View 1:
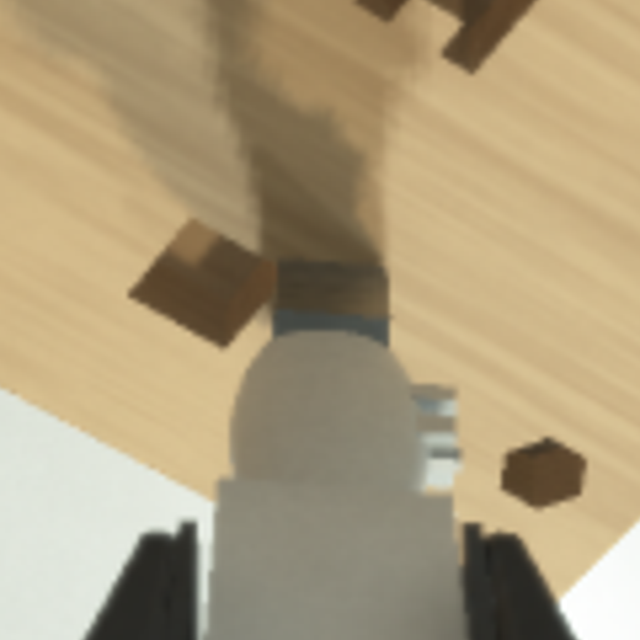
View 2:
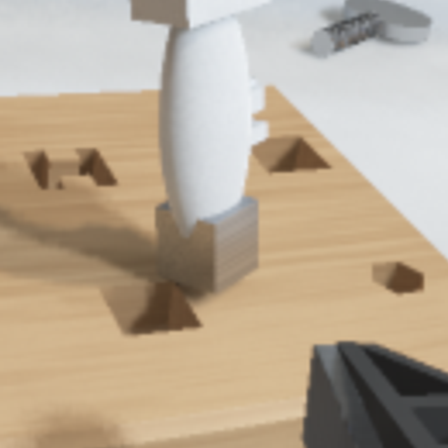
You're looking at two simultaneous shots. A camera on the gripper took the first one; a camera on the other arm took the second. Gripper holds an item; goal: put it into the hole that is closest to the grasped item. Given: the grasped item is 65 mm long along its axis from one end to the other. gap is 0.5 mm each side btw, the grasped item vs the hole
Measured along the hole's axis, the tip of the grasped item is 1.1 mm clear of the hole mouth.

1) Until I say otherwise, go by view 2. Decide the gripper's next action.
Swing the item's rear end 9° right and 6° closer to the camera, pivoting on its leading end. Twist it 30° clockwise, as seen from its rear end. Move the item 6.7 mm left and 8.5 mm closer to the camera. Then slide it straight in.
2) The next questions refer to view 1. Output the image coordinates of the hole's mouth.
(208, 284)
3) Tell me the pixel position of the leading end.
(328, 309)
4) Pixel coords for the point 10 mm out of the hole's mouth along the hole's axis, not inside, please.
(200, 358)
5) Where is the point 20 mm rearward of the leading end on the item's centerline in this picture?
(329, 427)
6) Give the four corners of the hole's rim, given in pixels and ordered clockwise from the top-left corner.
(190, 216), (290, 273), (224, 350), (126, 295)
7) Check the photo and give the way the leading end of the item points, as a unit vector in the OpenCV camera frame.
[0.02, -0.25, 0.97]
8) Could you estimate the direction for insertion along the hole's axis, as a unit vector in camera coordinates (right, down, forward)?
[0.03, -0.44, 0.90]
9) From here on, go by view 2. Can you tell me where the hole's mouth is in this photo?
(150, 307)
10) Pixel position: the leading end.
(208, 273)
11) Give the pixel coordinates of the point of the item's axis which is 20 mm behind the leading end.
(206, 130)
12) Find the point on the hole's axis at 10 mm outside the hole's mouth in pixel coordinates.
(160, 241)
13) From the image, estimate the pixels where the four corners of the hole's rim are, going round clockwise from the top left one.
(98, 288), (174, 280), (203, 327), (123, 336)
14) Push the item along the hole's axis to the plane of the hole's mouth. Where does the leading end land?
(207, 280)
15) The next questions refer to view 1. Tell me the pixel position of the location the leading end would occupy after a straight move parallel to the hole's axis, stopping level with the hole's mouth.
(328, 301)
